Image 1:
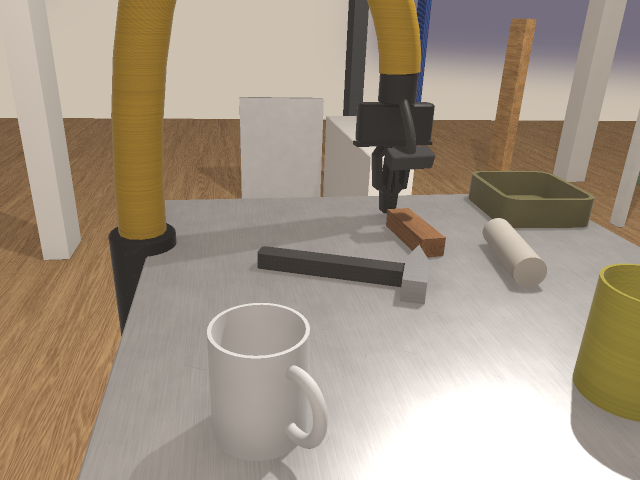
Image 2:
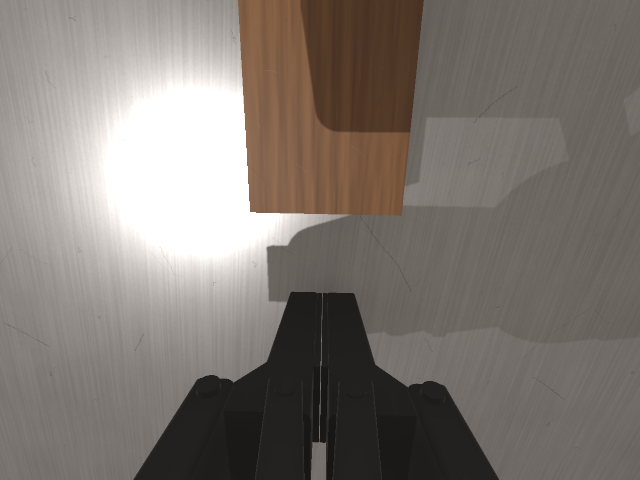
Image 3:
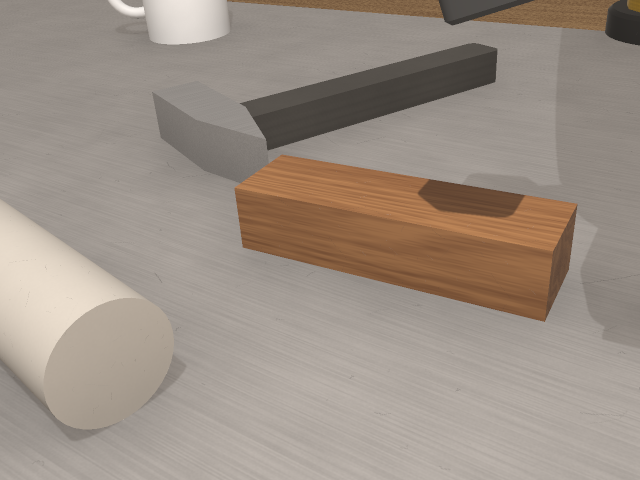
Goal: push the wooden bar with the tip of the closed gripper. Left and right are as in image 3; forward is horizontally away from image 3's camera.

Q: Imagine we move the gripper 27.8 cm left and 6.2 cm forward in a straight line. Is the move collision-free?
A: No
